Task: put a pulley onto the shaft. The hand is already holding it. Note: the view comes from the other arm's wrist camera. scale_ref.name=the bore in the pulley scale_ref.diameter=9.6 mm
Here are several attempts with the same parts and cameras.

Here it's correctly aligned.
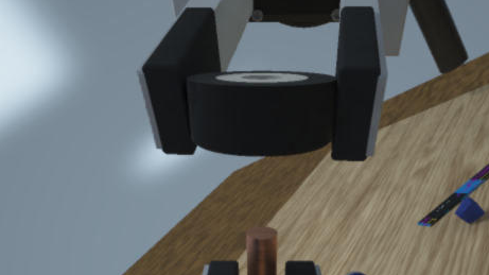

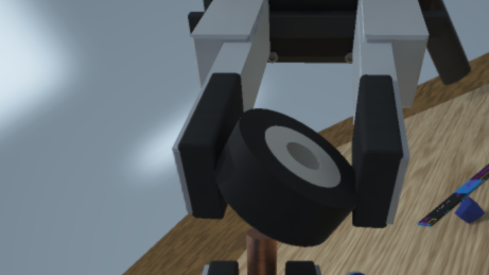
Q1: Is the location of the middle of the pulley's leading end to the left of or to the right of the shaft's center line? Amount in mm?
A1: Right, 3.2 mm
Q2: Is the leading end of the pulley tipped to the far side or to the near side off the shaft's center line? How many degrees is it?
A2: Far side, 16 degrees
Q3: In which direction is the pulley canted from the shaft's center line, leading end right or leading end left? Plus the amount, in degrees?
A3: Left, 29 degrees
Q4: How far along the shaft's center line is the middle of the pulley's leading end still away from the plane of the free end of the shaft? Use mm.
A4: 10.9 mm

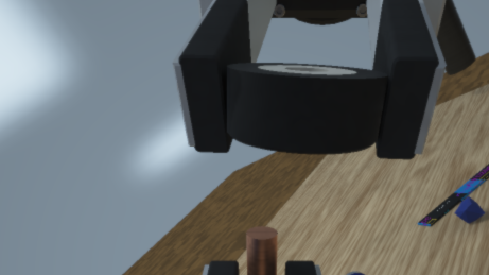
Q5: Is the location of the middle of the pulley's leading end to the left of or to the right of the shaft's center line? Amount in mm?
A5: Right, 9.3 mm
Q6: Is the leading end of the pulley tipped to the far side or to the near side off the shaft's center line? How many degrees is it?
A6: 0 degrees
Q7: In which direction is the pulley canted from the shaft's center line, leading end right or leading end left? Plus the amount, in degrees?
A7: Left, 2 degrees
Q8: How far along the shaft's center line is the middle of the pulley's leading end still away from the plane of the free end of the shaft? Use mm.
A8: 27.0 mm

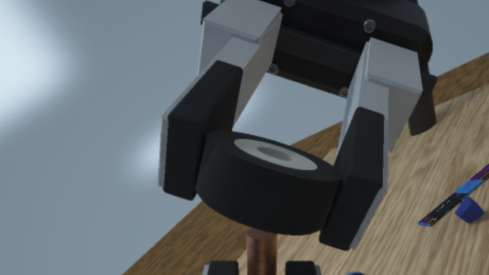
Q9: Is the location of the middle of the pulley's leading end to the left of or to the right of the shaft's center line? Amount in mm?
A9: Left, 0.4 mm
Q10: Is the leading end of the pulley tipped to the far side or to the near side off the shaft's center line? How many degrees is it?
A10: Near side, 2 degrees
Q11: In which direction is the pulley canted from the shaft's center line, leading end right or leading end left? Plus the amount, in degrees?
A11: Left, 16 degrees
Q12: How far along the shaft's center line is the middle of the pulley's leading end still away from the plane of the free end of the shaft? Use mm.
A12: 8.8 mm
